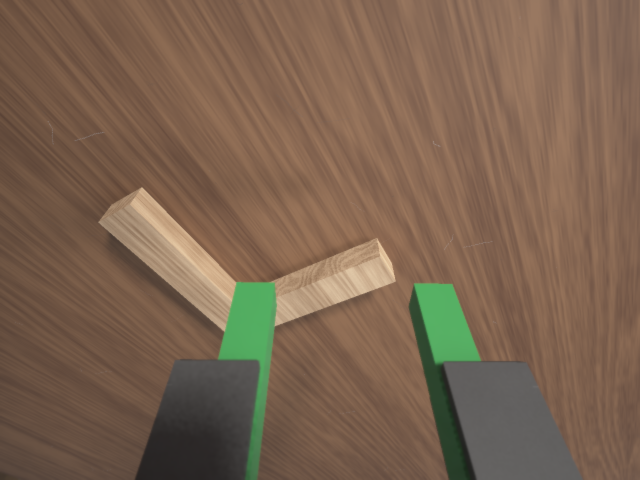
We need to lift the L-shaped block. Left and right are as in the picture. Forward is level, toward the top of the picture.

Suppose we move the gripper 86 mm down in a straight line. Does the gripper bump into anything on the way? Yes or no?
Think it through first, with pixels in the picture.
Path of the gripper's tip: (343, 293) to (335, 177)
Height above the table: 76 mm to -10 mm
After 77 mm, a finger hits the table at (386, 177).
Answer: Yes
